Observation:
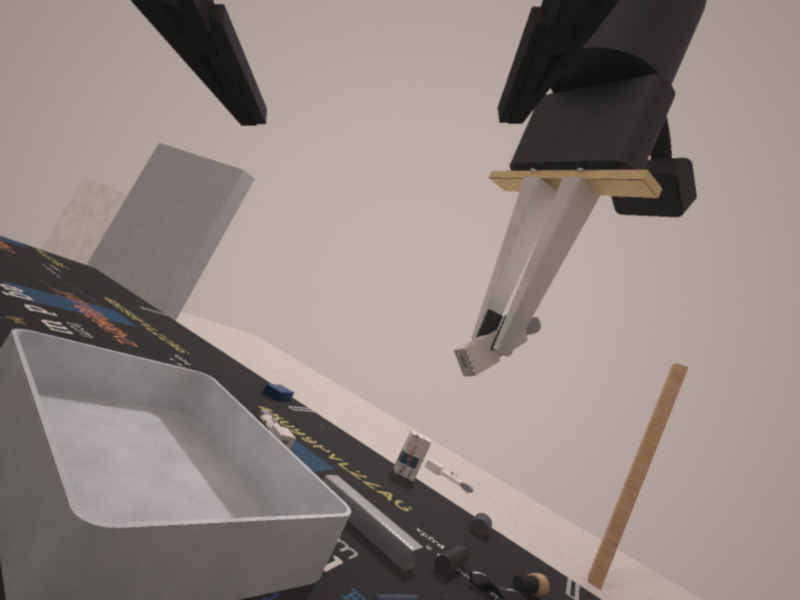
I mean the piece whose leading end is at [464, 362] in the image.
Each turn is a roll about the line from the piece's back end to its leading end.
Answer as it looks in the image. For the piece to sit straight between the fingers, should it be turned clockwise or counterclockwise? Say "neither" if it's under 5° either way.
Clockwise
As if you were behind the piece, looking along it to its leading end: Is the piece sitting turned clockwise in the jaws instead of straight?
Yes
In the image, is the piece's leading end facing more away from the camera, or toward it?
Toward
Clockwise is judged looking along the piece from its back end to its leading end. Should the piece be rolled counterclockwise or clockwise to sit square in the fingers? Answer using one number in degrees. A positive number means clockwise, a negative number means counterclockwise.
-24
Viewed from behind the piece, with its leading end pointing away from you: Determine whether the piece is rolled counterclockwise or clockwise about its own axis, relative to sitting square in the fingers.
Clockwise
